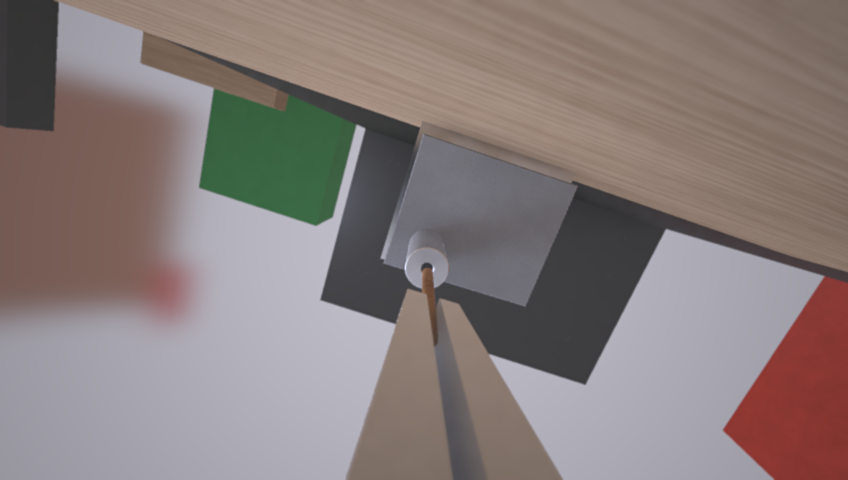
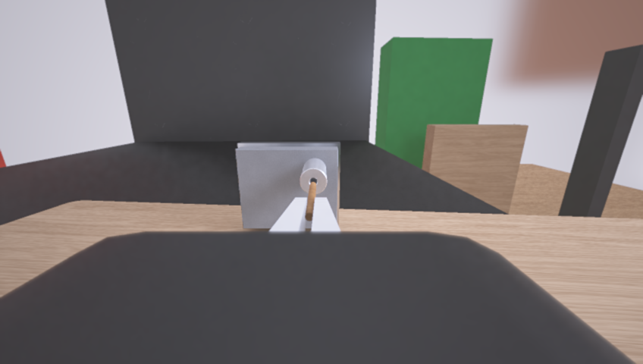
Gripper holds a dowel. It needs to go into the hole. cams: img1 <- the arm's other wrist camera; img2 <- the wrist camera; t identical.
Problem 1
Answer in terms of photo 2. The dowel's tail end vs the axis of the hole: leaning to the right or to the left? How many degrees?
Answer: 0°
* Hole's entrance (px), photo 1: (427, 268)
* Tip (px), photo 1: (427, 272)
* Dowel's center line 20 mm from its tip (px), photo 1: (428, 292)
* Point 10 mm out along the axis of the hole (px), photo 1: (427, 277)
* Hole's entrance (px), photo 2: (313, 181)
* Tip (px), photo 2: (313, 185)
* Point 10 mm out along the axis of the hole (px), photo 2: (312, 186)
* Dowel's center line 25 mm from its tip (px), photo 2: (311, 198)
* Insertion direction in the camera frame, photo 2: [0.00, -0.28, 0.96]
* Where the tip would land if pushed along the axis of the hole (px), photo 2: (313, 182)
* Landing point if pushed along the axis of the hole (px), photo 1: (427, 267)

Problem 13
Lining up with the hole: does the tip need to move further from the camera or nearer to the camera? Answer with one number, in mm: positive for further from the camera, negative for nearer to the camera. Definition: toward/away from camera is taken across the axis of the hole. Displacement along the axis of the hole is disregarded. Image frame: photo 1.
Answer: 1
